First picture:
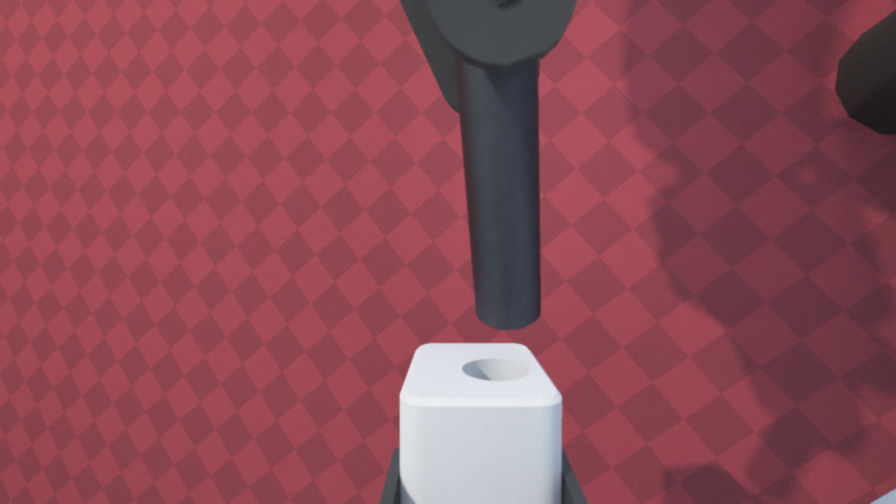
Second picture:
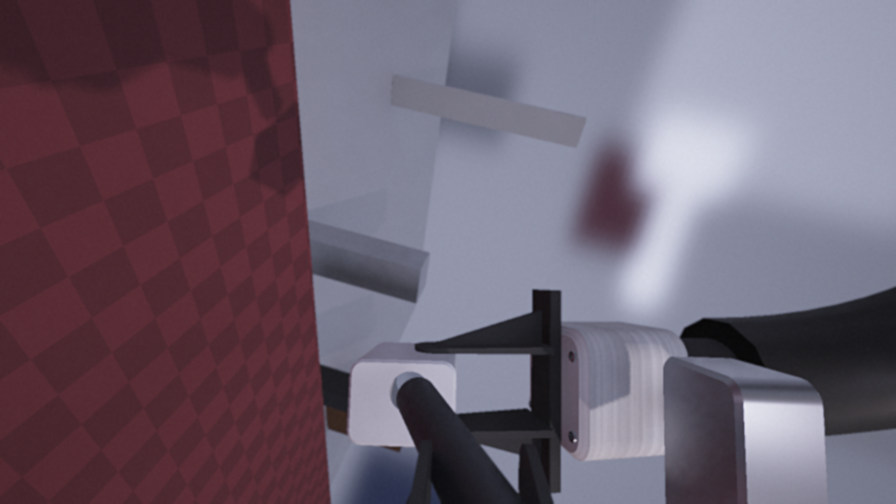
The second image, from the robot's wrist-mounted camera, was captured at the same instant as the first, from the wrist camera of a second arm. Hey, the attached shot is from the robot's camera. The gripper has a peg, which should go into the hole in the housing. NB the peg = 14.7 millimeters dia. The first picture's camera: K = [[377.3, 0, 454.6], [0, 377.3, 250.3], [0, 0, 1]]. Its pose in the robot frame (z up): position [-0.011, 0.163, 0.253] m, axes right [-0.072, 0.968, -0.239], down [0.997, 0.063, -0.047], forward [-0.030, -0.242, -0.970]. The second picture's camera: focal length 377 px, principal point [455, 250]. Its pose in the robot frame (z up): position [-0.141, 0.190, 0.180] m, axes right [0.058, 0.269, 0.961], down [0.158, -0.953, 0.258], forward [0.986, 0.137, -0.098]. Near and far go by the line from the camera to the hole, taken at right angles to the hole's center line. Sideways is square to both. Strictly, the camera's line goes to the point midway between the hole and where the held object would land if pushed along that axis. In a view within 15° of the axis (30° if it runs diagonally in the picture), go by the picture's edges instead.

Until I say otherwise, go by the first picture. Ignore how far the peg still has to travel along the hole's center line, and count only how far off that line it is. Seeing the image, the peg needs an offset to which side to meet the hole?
The left

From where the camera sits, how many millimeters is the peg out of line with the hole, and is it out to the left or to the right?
3 mm, to the right

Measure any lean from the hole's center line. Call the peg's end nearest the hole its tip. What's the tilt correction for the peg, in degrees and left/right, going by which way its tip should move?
3° left

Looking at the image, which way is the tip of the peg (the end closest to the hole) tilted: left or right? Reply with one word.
right

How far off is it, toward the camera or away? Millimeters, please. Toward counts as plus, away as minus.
+3 mm

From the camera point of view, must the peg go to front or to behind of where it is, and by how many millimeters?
To behind, 3 mm

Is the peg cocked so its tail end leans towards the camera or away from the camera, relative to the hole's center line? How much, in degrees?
towards, 21°

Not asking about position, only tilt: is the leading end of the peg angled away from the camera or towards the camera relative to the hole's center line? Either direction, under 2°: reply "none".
away

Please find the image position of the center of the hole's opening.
[495, 369]

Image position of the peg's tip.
[508, 315]

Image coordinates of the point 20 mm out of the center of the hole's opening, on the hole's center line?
[495, 285]

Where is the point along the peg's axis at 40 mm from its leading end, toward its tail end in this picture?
[499, 133]

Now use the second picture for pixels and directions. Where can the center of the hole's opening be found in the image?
[409, 392]

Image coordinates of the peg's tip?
[415, 396]

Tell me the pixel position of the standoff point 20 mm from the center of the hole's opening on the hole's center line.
[402, 409]

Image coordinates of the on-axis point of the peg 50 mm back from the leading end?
[465, 478]

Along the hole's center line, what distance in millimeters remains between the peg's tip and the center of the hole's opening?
14 mm

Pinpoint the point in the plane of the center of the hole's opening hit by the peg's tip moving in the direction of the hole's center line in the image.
[419, 385]

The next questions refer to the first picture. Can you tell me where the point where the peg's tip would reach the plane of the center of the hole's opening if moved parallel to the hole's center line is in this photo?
[508, 374]

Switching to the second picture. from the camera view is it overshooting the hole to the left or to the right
to the right

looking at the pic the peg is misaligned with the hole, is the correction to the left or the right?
to the left

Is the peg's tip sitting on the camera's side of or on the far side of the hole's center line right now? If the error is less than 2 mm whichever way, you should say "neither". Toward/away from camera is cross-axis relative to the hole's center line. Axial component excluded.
camera's side

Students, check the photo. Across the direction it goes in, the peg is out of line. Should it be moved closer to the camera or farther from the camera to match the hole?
Farther
